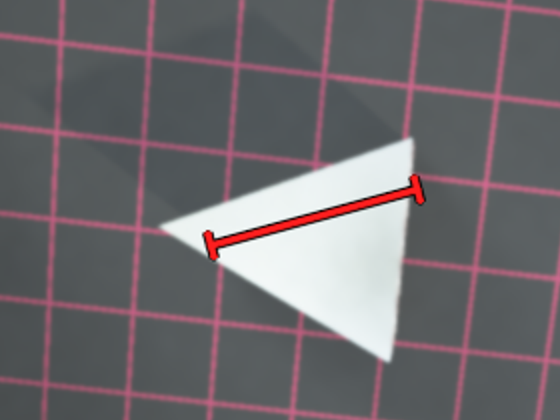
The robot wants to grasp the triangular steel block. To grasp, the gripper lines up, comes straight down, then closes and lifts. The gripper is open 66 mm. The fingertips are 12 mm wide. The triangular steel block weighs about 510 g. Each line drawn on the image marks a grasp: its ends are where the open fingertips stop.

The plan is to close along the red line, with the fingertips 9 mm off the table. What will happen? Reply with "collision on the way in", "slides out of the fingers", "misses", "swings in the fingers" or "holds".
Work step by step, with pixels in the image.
Open fingertips: (211, 245) and (417, 189)
Way in: a finger hits the triangular steel block at (182, 228).
Answer: collision on the way in
